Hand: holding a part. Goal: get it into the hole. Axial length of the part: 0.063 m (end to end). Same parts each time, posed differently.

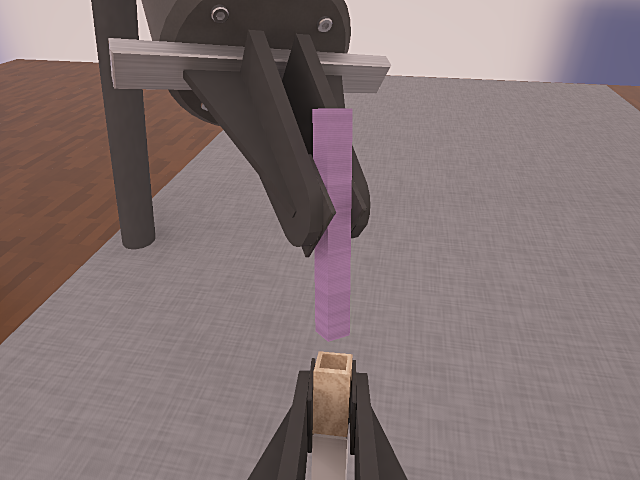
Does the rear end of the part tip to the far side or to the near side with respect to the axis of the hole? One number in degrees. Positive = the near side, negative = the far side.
0
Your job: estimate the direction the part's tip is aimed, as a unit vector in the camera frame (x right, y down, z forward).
[0.01, 0.96, 0.29]

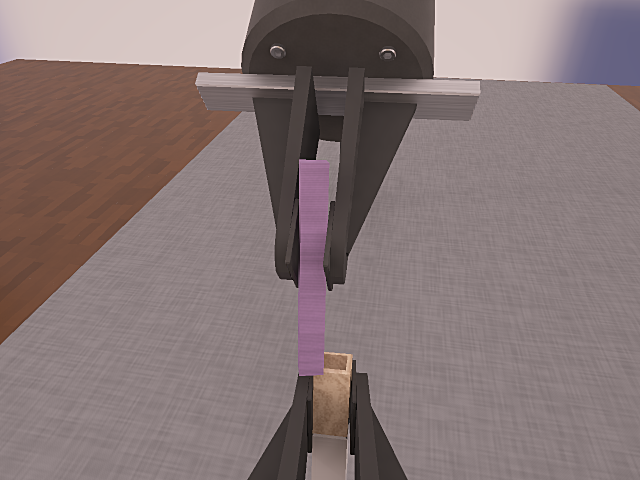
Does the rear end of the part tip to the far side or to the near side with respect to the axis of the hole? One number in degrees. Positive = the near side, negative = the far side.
0
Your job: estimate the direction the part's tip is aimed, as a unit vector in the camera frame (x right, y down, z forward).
[-0.02, 0.96, 0.29]

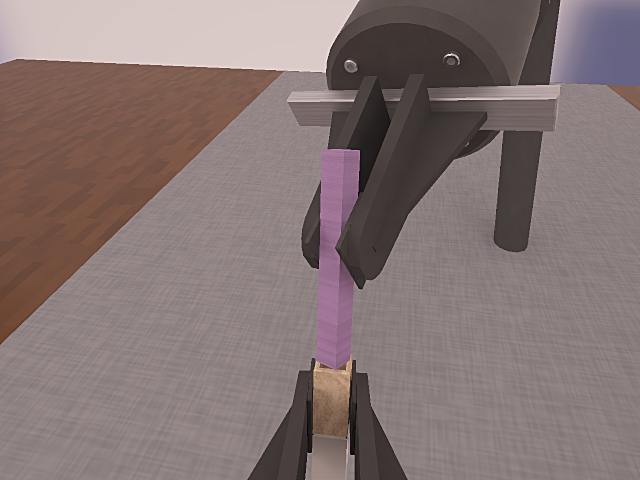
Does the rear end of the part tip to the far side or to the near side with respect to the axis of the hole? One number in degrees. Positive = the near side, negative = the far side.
-2
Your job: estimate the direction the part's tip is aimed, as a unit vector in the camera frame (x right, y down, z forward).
[-0.03, 0.97, 0.25]

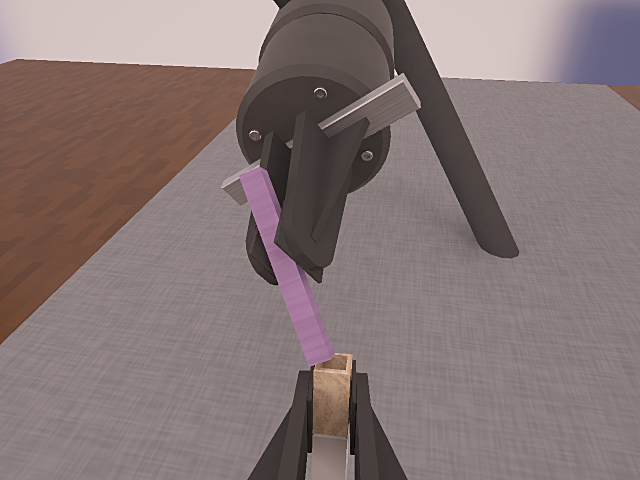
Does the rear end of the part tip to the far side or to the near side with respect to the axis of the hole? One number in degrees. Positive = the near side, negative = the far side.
-21
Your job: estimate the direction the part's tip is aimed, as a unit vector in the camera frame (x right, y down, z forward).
[0.35, 0.93, -0.08]

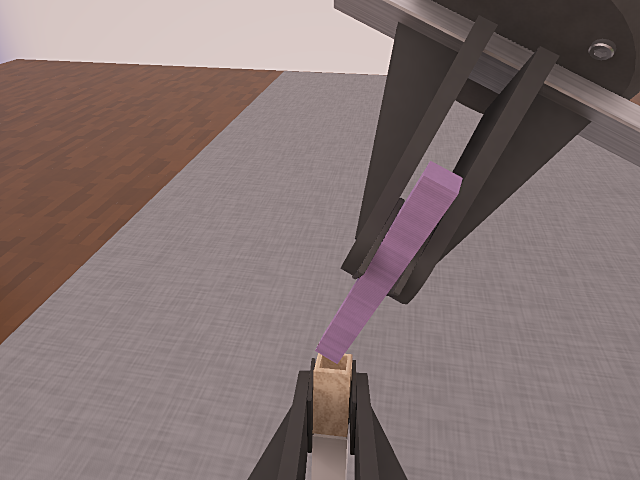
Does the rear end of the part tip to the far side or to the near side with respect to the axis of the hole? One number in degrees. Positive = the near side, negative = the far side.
25
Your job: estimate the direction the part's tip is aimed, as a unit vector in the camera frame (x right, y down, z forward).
[-0.34, 0.69, 0.64]

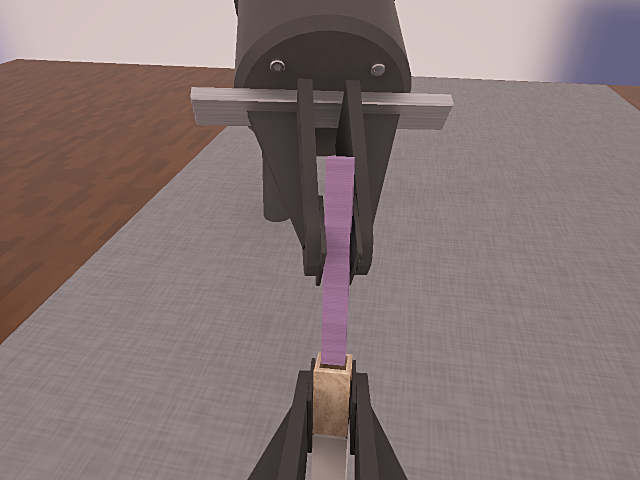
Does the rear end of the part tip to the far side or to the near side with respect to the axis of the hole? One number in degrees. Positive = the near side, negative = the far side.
0
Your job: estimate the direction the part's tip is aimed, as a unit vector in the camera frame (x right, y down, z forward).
[-0.02, 0.96, 0.29]

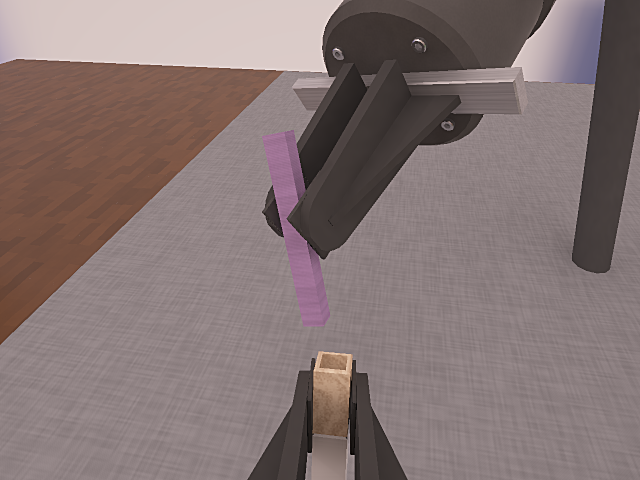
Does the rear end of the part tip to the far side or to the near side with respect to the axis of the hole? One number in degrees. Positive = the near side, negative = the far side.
-1
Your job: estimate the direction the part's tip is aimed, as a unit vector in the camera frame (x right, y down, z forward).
[0.18, 0.95, 0.26]

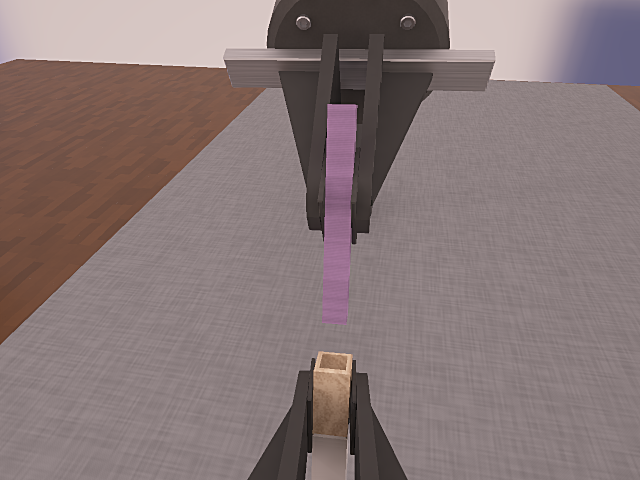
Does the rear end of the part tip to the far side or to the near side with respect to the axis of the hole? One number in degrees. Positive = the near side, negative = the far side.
0
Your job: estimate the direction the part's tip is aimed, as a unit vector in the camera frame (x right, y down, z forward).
[-0.02, 0.96, 0.29]
